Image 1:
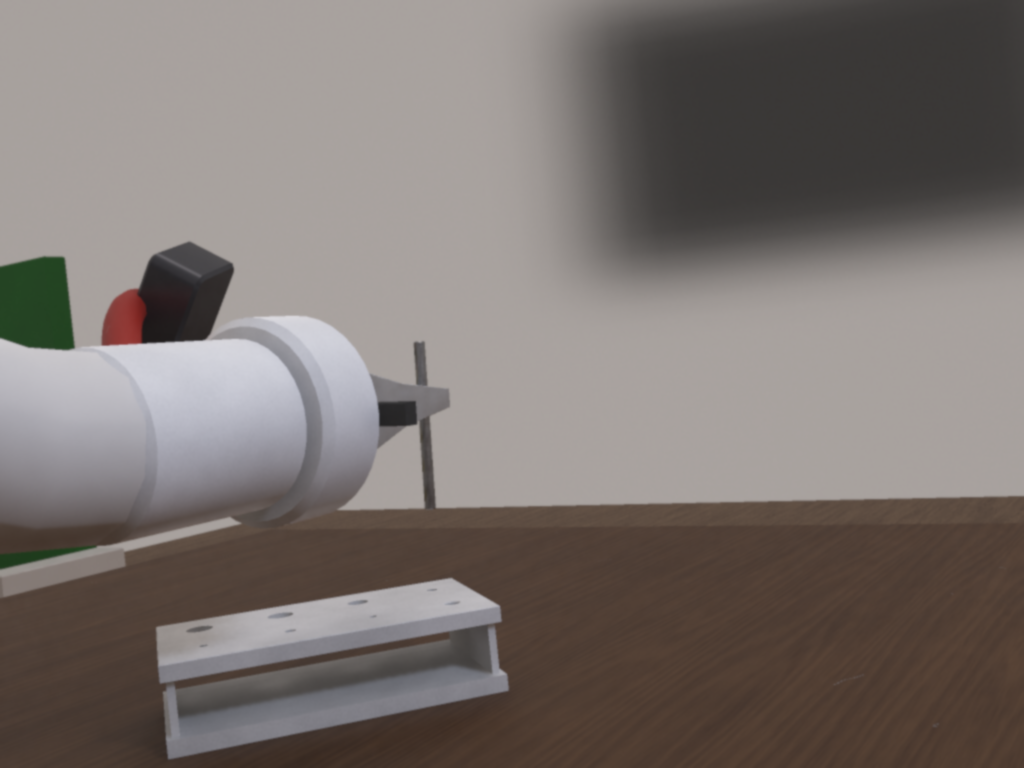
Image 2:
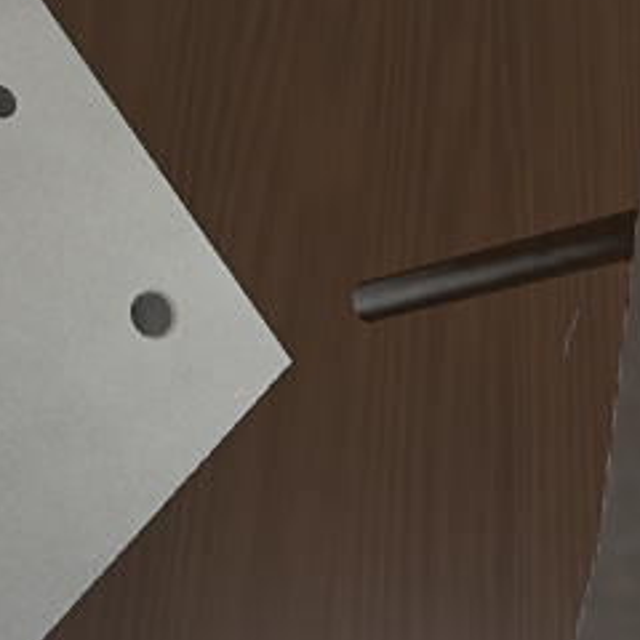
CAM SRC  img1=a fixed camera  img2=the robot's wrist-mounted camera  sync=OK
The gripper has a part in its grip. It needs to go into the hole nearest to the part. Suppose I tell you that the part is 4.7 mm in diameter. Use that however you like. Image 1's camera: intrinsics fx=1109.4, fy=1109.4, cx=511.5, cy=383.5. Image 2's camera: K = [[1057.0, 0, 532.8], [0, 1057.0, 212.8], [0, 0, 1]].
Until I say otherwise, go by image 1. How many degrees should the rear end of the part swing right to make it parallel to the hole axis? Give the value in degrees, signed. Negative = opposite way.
-2
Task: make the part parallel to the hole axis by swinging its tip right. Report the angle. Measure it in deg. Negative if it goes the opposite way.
2
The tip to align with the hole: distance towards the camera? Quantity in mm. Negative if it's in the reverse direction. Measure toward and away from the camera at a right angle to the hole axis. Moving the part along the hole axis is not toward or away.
-6
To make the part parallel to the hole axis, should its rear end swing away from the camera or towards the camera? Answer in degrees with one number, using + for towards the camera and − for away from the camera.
-2
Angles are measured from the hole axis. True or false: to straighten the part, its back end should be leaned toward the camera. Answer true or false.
false
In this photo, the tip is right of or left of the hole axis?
left
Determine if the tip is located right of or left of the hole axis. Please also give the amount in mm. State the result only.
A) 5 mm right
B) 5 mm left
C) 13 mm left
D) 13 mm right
B
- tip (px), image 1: [430, 508]
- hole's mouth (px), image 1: [451, 602]
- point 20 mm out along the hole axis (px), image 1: [446, 555]
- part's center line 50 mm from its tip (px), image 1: [422, 387]
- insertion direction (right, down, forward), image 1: [0.10, 0.99, 0.02]
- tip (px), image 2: [364, 302]
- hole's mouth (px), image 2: [153, 313]
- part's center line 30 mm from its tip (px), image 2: [594, 243]
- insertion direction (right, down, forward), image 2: [-0.80, 0.25, 0.55]
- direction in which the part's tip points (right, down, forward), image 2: [-0.83, 0.23, 0.51]
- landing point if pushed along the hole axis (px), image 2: [144, 366]
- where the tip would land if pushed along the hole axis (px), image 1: [440, 607]
